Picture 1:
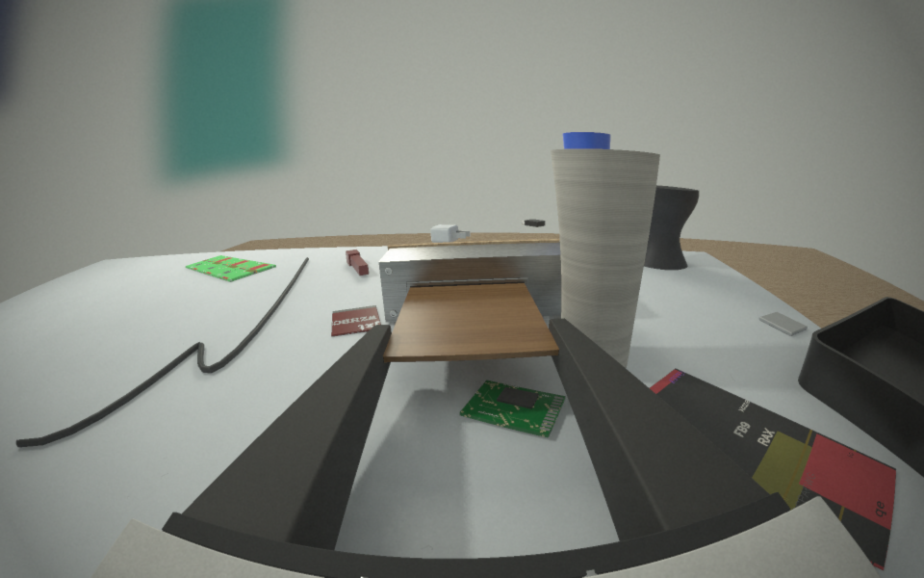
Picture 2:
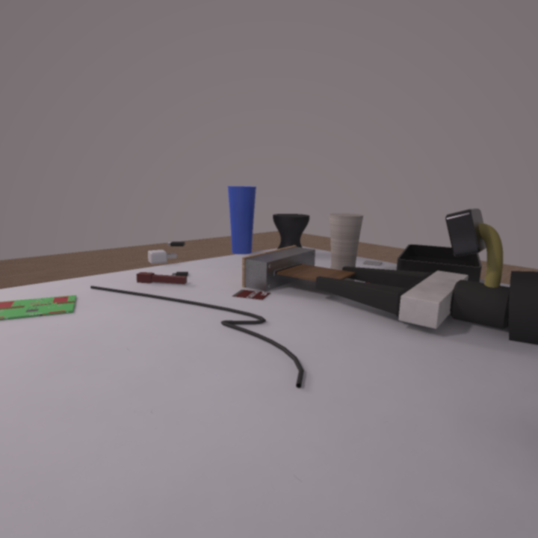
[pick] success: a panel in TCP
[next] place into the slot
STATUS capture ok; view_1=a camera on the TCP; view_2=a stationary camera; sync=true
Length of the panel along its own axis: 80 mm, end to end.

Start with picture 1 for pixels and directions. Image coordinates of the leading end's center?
[467, 287]
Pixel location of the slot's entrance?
[467, 286]
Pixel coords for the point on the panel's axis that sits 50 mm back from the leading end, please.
[469, 323]
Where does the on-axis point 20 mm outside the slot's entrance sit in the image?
[467, 298]
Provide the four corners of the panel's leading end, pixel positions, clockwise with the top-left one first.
[410, 287], [523, 283], [523, 287], [410, 291]
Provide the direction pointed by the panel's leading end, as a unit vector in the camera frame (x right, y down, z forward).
[-0.01, -0.32, 0.95]
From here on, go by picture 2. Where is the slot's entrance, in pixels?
[289, 268]
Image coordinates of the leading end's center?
[290, 268]
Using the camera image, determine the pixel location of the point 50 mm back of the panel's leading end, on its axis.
[323, 274]
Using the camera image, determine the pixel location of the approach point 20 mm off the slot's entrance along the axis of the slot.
[301, 270]
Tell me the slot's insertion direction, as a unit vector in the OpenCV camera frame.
[-0.81, -0.15, 0.57]
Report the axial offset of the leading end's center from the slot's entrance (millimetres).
1.8 mm
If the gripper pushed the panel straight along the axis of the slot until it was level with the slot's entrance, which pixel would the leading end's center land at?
[289, 268]
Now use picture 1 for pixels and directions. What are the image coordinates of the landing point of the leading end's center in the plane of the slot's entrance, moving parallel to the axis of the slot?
[467, 286]
